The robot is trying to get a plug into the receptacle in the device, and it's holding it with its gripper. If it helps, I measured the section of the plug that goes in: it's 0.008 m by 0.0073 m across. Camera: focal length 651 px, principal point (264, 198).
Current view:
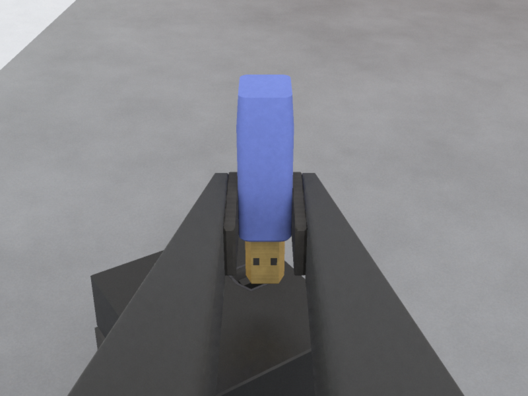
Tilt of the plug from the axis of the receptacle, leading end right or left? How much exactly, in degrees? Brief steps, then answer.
Leading end at (265, 273)
30 mm back along its center line: (265, 143)
If it were straight, that would be at (271, 146)
The difference has a component of 6.8 px left
At about 5.39 px/mm, that's 6.8 / 5.39 = 1.3 mm
Its back end leans asin(1.3 / 30) = 2° that way, so its leading end points right
Final answer: 2 degrees right

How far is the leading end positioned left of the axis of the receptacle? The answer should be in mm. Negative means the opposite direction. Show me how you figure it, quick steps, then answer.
Leading end at (265, 273), receptacle at (252, 275)
Gap along the axis ≈ 9.1 mm
Pushed straight in, it lands at (263, 306)
Its miss has a component of 12.1 px right
Scale that way ≈ 4.47 px/mm
Offset = 12.1 / 4.47 = 2.7 mm
Final answer: -2.7

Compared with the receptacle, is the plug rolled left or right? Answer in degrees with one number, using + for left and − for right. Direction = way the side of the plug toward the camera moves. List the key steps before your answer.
Across its leading end, its midline runs from (245, 273) to (284, 273)
Matched to the receptacle, that would run from (249, 280) to (280, 267)
So it's rolled about 34° left
Final answer: 34

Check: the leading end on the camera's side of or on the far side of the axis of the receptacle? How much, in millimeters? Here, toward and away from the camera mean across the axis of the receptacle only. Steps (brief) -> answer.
Leading end at (265, 273), receptacle at (252, 275)
Gap along the axis ≈ 9.1 mm
Pushed straight in, it lands at (263, 306)
Its miss has a component of 30.3 px towards the camera
Scale that way ≈ 2.94 px/mm
Offset = 30.3 / 2.94 = 10.3 mm
Final answer: 10.3 mm to the camera's side

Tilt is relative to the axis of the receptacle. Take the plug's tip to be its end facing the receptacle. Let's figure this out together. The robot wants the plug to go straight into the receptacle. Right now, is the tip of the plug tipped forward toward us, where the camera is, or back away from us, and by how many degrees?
Forward toward us, 3 degrees.

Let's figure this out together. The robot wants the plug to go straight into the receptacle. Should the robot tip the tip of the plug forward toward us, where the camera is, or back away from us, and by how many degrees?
Back away from us, 3 degrees.
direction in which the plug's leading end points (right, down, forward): [0.00, 0.87, 0.50]
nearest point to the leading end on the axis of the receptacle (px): (253, 243)
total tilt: 3 degrees
